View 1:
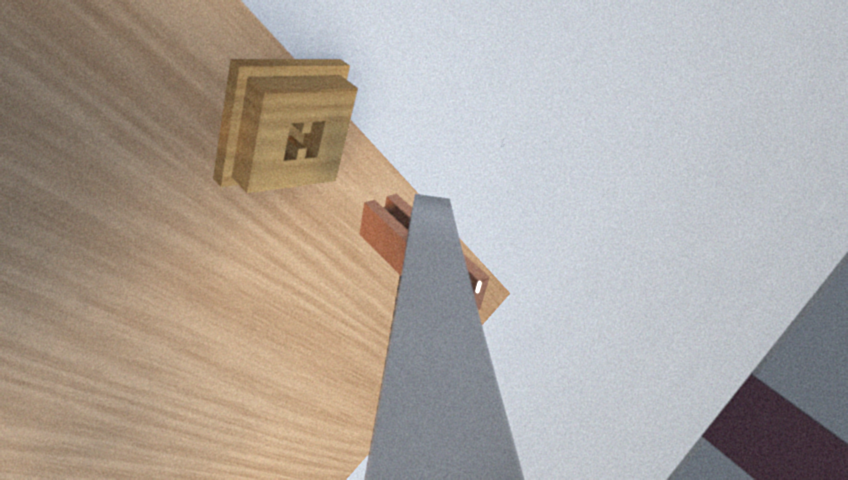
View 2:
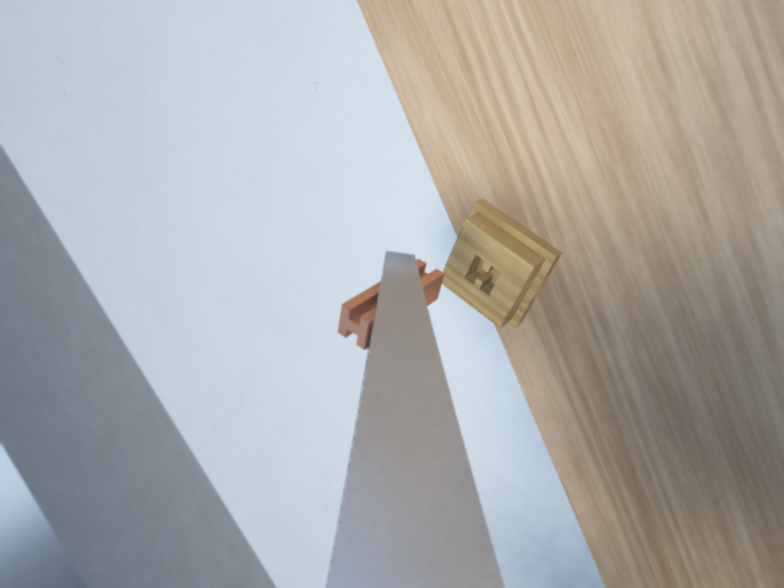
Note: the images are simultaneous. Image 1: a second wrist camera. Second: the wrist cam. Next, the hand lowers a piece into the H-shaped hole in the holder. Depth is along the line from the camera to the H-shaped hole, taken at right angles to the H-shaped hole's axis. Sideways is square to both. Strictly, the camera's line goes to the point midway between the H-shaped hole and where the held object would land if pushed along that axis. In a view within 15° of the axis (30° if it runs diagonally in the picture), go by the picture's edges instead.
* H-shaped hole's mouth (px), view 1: (304, 140)
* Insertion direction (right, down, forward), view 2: [0.63, -0.37, 0.68]
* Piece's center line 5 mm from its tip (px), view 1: (392, 227)
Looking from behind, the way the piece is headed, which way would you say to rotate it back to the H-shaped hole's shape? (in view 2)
Clockwise.
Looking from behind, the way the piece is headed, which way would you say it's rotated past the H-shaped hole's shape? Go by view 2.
Counterclockwise.
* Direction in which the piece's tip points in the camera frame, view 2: [0.60, -0.38, 0.71]
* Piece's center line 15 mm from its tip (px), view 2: (389, 303)
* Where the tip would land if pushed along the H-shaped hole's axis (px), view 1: (317, 161)
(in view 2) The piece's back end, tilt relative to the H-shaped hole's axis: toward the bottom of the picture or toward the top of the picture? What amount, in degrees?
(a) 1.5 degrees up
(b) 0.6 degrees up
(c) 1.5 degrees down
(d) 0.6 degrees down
c
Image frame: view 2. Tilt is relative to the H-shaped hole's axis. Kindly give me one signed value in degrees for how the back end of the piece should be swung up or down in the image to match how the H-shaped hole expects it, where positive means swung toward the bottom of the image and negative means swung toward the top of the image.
-1.5°
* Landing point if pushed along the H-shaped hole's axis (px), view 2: (476, 250)
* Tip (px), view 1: (377, 213)
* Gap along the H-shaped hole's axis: 20.3 mm
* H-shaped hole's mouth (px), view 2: (482, 275)
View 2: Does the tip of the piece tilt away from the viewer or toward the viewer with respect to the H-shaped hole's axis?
Away
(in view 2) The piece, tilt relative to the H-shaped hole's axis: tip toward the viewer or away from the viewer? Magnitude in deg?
1.7 degrees away
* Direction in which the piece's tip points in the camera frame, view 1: [-0.60, -0.56, 0.57]
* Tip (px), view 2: (428, 278)
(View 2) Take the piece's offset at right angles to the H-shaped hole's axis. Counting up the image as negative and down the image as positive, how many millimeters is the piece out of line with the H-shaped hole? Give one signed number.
-6.2 mm
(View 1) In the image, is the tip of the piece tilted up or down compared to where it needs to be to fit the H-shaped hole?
up
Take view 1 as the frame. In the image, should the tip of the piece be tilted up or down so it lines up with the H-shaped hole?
down
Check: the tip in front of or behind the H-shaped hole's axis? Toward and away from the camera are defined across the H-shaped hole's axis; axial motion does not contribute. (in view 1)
Behind
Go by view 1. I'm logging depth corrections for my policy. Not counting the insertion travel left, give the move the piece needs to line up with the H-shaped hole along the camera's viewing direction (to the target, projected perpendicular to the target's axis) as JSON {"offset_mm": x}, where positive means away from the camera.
{"offset_mm": -6.5}
